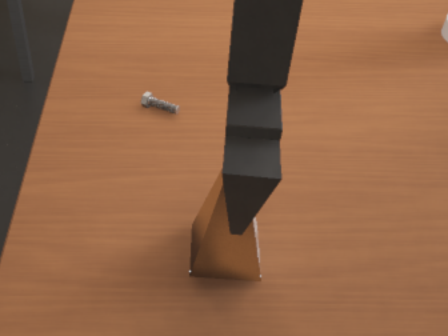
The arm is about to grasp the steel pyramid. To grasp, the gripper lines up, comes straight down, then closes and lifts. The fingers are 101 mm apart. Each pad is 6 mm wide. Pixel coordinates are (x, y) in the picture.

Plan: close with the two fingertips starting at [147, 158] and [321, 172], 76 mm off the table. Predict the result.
It's held firmly, and lifts cleanly.
